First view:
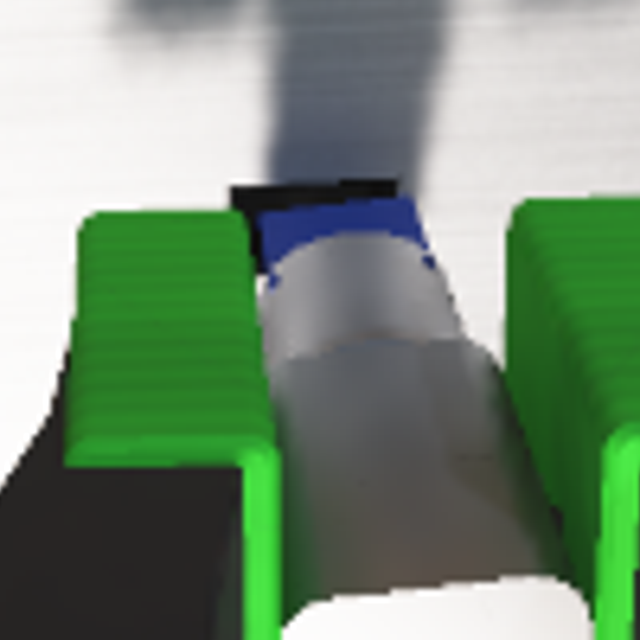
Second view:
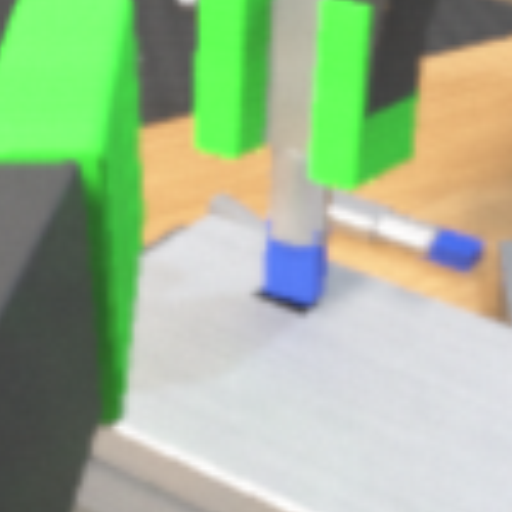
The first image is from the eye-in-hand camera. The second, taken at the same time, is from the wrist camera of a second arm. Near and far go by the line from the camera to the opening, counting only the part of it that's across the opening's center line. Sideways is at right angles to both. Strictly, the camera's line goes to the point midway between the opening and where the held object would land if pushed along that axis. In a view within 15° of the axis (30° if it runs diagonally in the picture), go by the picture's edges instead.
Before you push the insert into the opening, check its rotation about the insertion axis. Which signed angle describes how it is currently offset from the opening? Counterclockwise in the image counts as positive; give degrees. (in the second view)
+5°

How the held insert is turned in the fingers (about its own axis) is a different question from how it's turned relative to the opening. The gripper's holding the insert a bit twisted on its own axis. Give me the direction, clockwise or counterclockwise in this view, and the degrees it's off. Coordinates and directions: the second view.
Counterclockwise, 5°

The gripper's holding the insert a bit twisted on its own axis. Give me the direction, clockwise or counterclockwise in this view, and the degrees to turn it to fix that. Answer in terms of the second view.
Clockwise, 5°

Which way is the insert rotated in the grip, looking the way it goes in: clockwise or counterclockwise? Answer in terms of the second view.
counterclockwise

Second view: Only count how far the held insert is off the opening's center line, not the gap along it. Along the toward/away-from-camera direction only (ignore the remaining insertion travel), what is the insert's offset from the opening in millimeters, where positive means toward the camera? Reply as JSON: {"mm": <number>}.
{"mm": 1}

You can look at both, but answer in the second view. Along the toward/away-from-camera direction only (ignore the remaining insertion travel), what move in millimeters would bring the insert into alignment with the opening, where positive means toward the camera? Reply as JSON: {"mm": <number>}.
{"mm": -1}

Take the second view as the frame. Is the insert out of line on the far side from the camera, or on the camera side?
On the camera side, 1 mm.

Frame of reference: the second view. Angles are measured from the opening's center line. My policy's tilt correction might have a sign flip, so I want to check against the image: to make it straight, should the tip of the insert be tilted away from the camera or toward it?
The tip should be tilted away from the camera.

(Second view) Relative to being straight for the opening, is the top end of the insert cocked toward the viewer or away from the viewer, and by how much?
Away from the viewer, 7°

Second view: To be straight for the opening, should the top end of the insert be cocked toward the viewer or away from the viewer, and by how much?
Toward the viewer, 7°

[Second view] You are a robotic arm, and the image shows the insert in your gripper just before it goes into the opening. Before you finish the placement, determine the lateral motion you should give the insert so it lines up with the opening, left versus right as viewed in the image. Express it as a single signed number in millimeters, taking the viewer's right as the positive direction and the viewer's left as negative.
-1 mm

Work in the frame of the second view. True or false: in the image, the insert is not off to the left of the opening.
True

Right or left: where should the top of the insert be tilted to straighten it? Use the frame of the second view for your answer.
right
